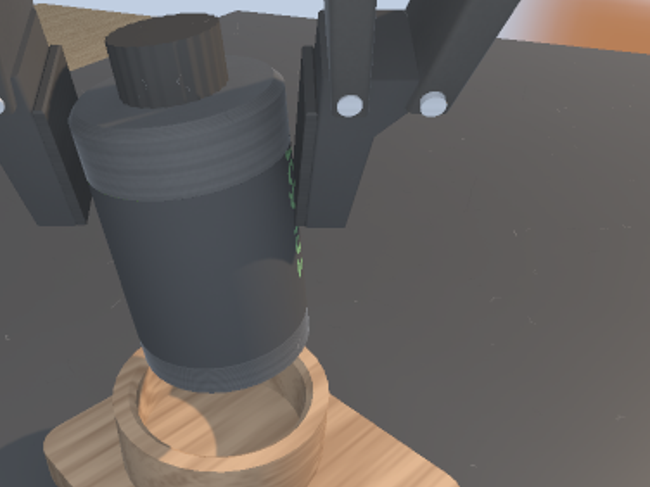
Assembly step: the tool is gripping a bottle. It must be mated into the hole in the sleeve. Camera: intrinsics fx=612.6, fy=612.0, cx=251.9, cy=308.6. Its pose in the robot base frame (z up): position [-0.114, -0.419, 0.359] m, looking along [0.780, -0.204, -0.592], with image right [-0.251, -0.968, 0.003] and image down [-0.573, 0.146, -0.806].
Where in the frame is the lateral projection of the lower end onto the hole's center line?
[219, 337]

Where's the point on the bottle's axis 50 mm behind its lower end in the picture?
[194, 181]

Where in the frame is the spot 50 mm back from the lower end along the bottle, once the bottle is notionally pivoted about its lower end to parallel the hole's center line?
[222, 176]

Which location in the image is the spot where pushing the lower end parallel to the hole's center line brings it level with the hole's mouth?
[228, 385]

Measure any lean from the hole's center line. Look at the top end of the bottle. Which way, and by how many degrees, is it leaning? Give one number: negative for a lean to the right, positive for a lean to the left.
+8°

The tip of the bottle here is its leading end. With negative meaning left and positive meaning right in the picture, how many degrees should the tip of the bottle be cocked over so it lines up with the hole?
-8°

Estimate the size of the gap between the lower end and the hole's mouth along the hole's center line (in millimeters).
18.9 mm

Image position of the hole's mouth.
[221, 385]

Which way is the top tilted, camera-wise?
Toward the camera.

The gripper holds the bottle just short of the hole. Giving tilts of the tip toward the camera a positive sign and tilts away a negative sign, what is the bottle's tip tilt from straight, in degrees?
-2°

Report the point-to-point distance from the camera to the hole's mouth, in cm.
19.0 cm

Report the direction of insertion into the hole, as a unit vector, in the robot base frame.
[0.00, 0.00, -1.00]

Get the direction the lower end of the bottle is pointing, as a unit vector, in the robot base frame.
[0.00, -0.14, -0.99]

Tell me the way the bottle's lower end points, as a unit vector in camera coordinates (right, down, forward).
[0.13, 0.78, 0.61]

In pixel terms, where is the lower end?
[227, 337]
